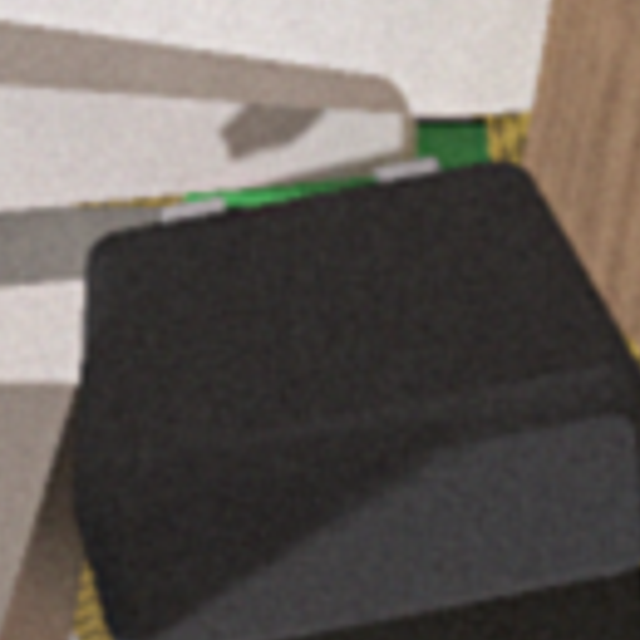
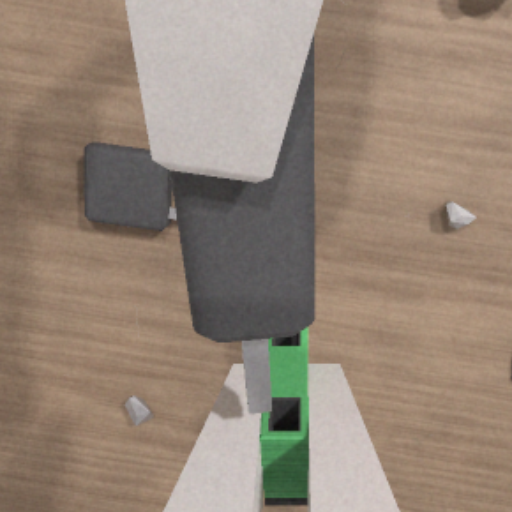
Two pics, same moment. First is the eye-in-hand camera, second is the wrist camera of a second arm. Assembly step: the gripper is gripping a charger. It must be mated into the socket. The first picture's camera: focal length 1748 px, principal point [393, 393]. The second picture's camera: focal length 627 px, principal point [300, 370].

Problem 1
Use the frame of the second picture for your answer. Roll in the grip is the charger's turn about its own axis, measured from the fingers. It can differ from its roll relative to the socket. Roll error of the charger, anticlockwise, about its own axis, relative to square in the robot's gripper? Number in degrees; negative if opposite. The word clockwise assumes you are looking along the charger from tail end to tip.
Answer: 8

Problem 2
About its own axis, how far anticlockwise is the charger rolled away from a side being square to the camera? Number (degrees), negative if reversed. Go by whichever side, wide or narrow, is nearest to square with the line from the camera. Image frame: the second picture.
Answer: 2

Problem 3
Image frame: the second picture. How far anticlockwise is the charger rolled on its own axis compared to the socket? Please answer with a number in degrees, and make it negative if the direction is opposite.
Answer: 8

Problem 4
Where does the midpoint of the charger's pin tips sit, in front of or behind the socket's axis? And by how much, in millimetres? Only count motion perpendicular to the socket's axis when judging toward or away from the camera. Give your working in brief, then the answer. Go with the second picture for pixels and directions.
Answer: The second picture: tip at [253, 364], socket at [285, 370]
The first picture: tip at [301, 198], socket at [339, 228]
Let g be the gap along the axis, d the offset away from the second picture's camera, and s the offset to the right in the second picture
s ≈ -6.0 mm
In the second picture it looks 1.3 mm out along the axis: 0.69 g + 0.72 d + 0.03 s = 1.3
In the first picture it looks -4.1 mm across the axis (right is positive): 0.99 d + 0.16 s = -4.1
Solving: g = 5.5 mm, d = -3.2 mm
So: 3.2 mm in front

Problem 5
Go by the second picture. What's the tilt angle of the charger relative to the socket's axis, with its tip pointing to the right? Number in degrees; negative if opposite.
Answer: 0

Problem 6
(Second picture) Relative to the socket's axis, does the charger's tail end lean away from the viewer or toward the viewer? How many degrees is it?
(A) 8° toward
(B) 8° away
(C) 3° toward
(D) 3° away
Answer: B
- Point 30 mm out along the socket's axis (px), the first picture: [328, 359]
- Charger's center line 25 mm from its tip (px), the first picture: [326, 300]
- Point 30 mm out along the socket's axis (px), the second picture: [282, 243]
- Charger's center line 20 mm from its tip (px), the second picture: [246, 269]
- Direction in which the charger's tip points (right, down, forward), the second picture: [0.02, 0.79, 0.62]
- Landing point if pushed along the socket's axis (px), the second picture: [255, 384]
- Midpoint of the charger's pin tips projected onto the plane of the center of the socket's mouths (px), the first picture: [304, 178]

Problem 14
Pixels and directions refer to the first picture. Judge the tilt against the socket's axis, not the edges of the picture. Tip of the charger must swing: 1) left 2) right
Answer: 2

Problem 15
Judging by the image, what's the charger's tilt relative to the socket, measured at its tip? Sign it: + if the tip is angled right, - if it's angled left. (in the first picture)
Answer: -8°
